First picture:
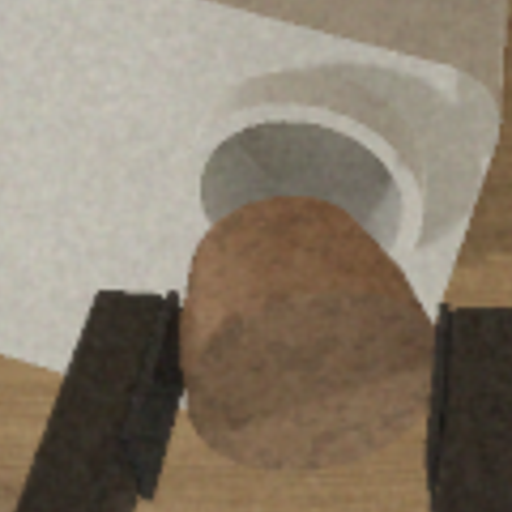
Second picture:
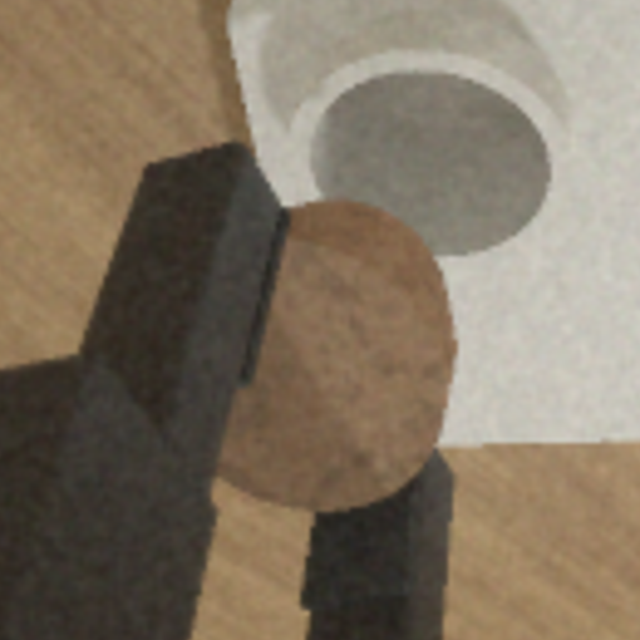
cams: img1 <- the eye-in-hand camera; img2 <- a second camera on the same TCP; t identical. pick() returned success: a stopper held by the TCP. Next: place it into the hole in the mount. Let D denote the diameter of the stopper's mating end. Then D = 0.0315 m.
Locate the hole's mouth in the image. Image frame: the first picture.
(300, 204)

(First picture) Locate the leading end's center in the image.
(280, 266)

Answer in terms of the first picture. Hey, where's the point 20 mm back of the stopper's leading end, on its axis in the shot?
(312, 369)

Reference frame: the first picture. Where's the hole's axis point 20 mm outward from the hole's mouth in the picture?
(279, 289)

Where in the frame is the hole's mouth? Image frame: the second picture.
(429, 168)

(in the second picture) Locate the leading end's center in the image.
(345, 296)

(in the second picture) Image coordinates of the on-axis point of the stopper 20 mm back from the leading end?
(301, 367)

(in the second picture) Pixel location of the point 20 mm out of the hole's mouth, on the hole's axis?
(413, 270)

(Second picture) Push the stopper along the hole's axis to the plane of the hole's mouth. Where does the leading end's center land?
(370, 173)

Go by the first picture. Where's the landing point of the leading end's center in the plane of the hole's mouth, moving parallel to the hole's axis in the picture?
(306, 164)

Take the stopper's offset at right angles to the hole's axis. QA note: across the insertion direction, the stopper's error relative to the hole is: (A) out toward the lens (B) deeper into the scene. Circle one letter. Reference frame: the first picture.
A

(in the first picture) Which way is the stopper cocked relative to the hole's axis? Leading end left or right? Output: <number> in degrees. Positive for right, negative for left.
-20
